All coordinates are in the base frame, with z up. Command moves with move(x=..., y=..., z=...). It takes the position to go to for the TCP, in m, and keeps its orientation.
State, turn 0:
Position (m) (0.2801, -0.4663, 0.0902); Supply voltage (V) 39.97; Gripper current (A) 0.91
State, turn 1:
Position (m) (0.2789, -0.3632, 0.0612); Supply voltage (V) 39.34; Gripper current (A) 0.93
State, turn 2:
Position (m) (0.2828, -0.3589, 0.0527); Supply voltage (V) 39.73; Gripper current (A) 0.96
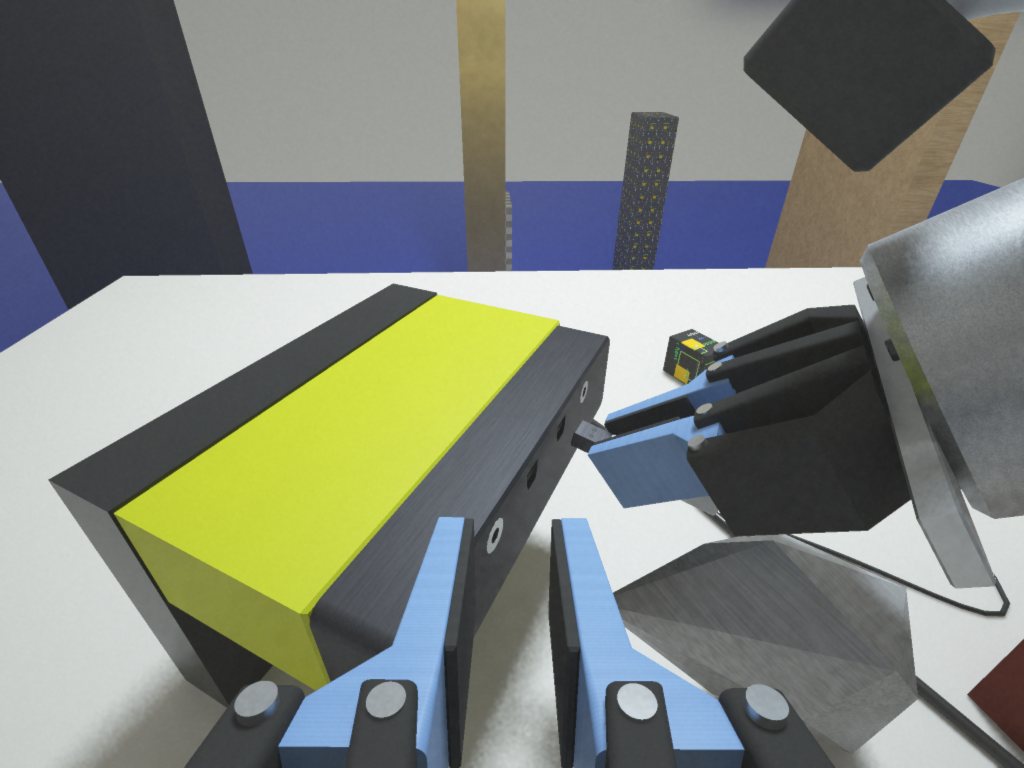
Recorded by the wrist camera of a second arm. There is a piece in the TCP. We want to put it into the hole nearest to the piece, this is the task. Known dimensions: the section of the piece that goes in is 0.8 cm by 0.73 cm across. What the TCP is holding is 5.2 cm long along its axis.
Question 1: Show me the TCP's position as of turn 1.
(0.2789, -0.3632, 0.0612)
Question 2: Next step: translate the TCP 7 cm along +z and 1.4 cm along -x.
move(x=0.2688, y=-0.3589, z=0.1227)
